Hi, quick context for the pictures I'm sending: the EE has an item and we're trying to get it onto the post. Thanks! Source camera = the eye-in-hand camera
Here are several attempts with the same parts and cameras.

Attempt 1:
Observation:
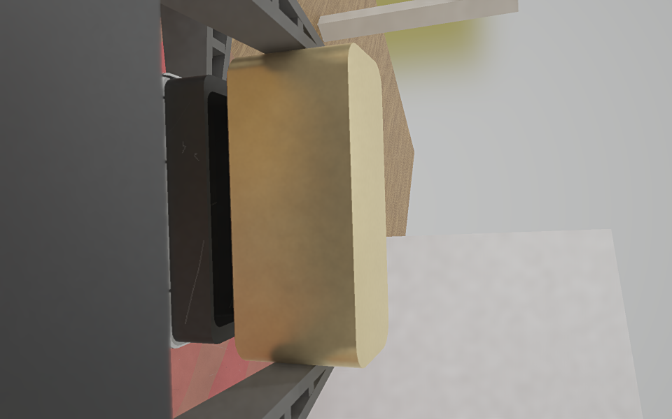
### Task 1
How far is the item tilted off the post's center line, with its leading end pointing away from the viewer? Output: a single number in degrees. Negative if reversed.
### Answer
0.1

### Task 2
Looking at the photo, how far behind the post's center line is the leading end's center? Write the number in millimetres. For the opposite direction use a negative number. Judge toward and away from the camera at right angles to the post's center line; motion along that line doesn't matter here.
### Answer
0

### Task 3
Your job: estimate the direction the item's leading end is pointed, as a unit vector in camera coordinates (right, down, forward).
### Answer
[-0.95, 0.03, 0.32]

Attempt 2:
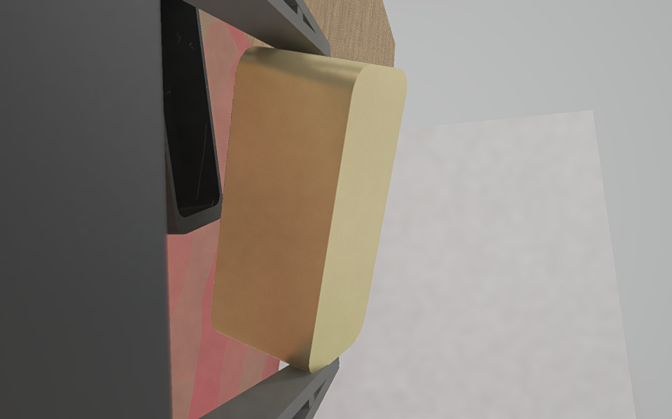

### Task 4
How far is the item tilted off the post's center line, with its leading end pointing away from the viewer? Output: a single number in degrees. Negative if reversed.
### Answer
10.8

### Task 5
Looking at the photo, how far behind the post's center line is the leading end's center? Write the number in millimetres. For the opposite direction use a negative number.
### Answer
6

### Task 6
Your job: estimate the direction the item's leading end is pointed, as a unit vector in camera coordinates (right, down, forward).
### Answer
[-0.87, -0.26, 0.42]

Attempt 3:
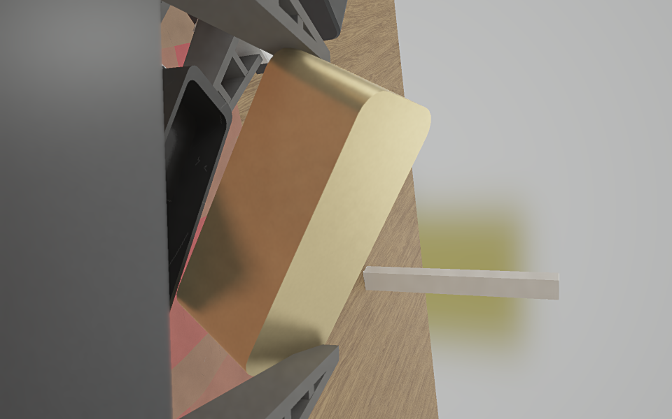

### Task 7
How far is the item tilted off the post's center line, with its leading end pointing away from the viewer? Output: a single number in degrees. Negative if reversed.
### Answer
16.1

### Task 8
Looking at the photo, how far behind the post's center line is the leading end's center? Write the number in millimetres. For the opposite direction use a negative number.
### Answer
8

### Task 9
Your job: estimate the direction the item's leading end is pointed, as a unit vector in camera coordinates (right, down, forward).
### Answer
[-0.70, -0.47, 0.54]

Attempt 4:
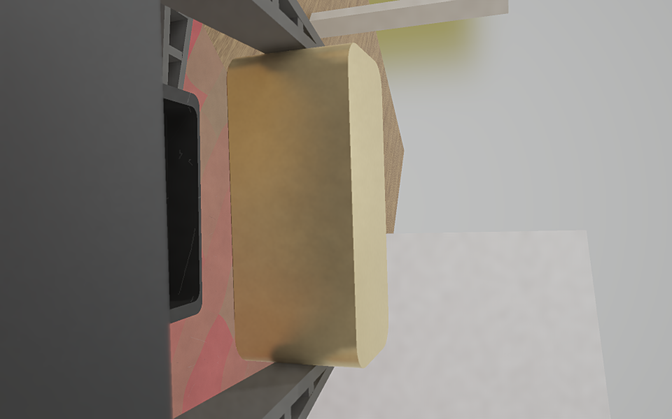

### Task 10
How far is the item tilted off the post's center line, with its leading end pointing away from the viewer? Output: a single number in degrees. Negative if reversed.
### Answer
1.0

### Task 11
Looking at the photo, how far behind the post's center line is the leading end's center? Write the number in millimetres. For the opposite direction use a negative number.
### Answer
-7

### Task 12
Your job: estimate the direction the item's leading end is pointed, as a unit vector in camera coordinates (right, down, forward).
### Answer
[-0.95, 0.03, 0.32]

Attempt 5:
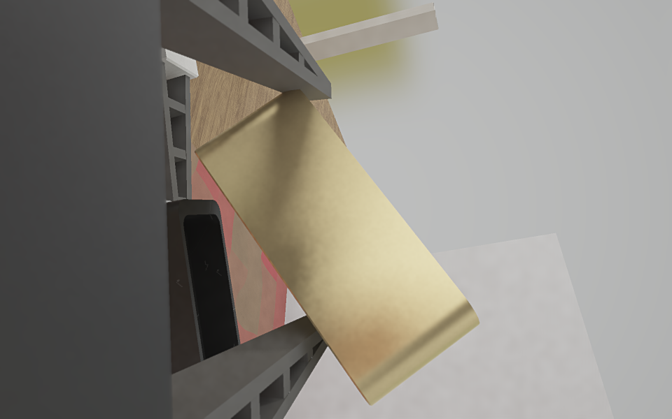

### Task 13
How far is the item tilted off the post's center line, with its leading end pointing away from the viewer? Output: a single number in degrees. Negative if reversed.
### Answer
-16.9

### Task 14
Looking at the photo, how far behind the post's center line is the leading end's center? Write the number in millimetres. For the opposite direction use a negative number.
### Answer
-5

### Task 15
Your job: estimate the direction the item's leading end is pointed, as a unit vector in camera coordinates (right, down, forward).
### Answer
[-0.81, 0.57, -0.12]

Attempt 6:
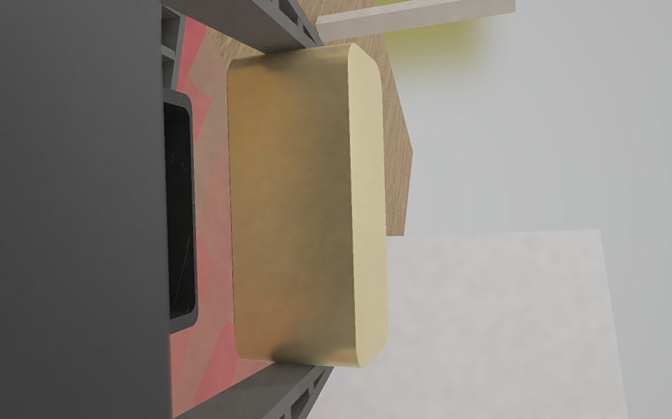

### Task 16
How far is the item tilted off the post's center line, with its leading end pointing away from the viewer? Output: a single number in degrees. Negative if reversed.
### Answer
0.1

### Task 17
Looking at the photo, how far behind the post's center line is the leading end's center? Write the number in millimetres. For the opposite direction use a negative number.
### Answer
0

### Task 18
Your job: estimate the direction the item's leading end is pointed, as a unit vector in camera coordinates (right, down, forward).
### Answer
[-0.95, 0.03, 0.32]

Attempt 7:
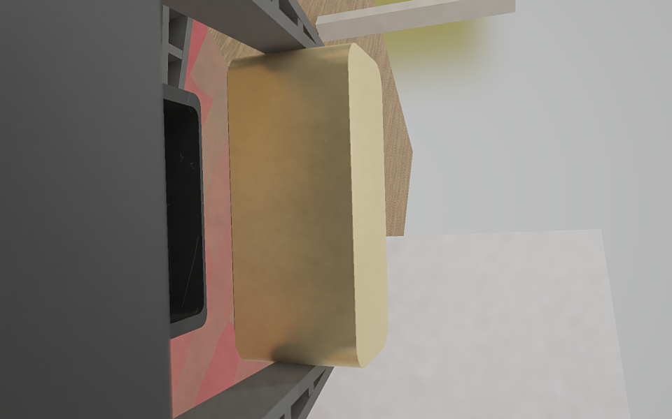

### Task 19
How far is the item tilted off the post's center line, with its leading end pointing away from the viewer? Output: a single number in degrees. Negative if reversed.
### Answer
0.0

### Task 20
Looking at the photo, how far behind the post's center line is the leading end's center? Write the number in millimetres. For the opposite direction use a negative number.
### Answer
0

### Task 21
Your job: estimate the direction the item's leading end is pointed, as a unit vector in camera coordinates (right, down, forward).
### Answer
[-0.95, 0.03, 0.32]

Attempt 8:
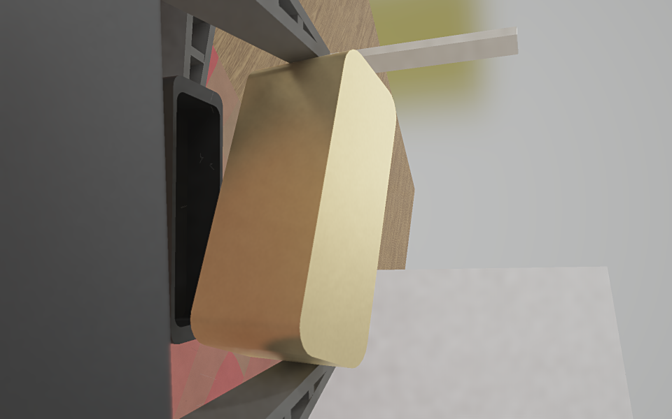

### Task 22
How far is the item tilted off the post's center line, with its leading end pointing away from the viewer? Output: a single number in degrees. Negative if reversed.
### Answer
11.6

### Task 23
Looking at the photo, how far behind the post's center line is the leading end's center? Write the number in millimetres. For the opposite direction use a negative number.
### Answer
4

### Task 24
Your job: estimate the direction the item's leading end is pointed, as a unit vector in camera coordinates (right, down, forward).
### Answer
[-0.86, 0.04, 0.50]
